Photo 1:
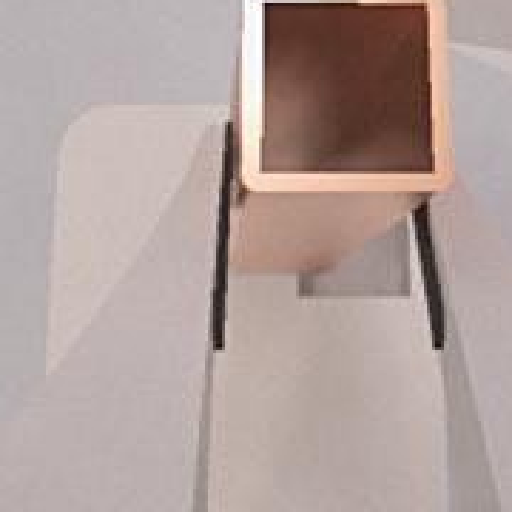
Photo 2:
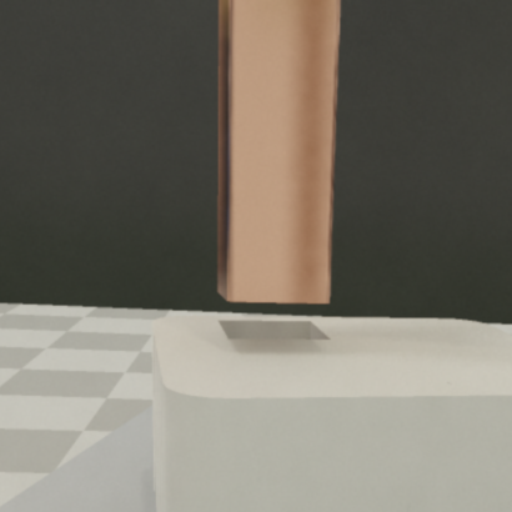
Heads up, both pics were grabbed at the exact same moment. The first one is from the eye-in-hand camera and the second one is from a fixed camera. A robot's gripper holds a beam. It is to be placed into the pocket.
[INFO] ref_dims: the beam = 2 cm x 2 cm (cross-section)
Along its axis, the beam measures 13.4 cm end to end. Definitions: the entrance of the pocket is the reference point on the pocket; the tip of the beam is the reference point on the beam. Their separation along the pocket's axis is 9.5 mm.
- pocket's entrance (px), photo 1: (353, 238)
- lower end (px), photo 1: (273, 219)
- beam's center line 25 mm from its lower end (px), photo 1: (281, 204)
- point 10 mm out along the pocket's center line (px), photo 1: (356, 233)
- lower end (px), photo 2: (272, 297)
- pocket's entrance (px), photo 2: (272, 329)
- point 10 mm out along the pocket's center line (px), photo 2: (273, 284)
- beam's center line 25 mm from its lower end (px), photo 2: (274, 168)
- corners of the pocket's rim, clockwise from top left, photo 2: (217, 320), (310, 321), (330, 339), (228, 338)
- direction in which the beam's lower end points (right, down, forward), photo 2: [-0.05, 0.97, 0.25]
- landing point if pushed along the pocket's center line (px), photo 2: (270, 343)
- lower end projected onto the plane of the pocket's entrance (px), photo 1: (273, 223)
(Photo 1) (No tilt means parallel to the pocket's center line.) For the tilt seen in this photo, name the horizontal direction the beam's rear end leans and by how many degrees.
Right, 3°
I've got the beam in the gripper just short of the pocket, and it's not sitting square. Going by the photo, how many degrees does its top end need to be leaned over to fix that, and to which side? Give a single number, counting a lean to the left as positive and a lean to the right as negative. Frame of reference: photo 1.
3°
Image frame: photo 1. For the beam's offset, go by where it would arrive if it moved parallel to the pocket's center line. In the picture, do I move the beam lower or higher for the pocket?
Move it lower in the picture.
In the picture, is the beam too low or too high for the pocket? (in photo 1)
It's too high in the picture.
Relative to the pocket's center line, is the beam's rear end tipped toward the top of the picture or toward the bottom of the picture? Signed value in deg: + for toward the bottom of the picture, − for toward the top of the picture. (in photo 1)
0
